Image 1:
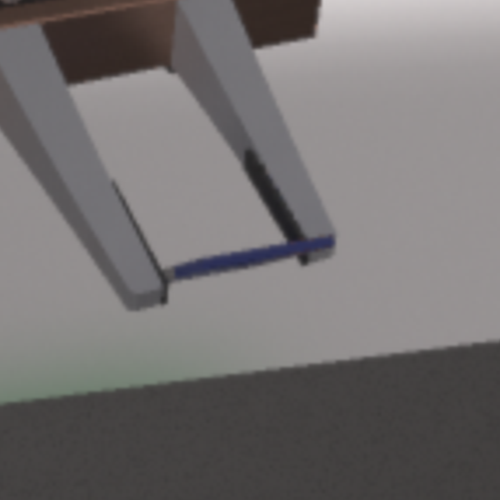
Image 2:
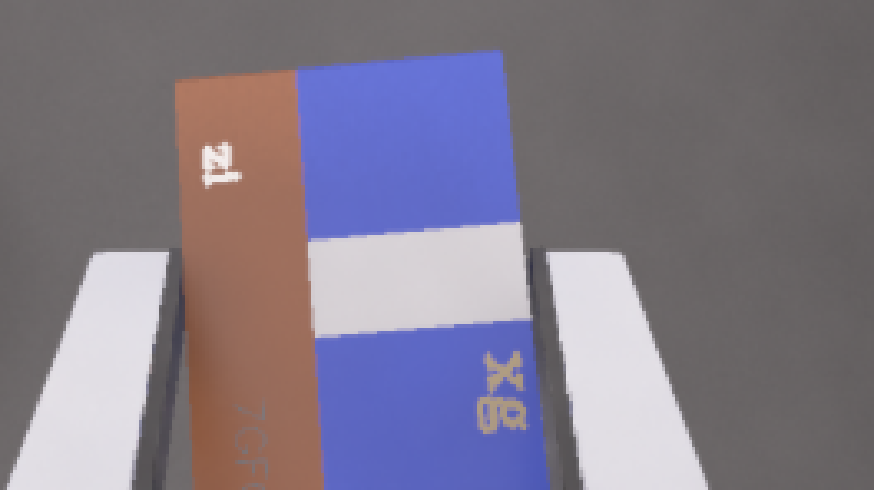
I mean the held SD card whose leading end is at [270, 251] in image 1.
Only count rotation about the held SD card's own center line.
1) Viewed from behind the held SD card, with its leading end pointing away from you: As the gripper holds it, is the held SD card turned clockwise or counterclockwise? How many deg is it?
Counterclockwise, 4°

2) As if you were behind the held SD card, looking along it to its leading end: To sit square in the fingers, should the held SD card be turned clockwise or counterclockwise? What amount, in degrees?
Clockwise, 4°
